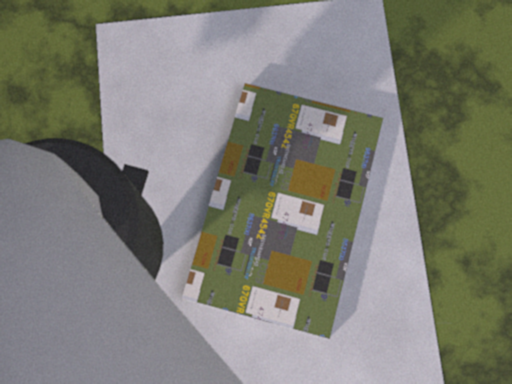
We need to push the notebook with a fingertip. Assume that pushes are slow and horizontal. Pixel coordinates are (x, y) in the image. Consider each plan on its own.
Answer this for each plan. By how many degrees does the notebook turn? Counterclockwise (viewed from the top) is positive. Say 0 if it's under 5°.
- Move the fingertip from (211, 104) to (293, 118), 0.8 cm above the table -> -21
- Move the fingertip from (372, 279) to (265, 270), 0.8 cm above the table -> -29
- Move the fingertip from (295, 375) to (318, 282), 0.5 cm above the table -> 9
